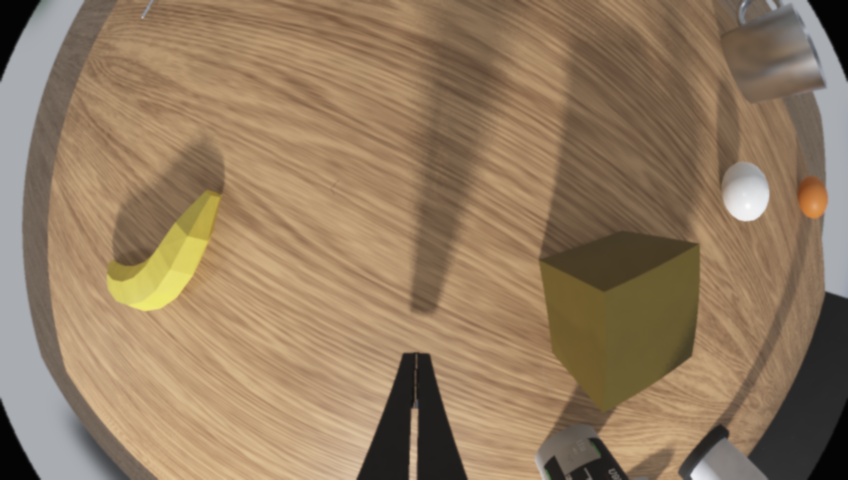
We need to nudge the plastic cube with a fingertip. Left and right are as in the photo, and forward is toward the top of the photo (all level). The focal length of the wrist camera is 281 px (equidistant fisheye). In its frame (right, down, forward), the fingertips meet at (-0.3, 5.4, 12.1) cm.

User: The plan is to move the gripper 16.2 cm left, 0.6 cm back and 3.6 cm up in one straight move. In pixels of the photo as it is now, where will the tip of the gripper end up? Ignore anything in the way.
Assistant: (129, 355)

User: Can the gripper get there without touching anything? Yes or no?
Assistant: Yes

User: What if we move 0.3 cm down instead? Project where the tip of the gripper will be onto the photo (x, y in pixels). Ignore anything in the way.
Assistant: (416, 354)

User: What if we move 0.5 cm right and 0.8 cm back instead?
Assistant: (427, 371)
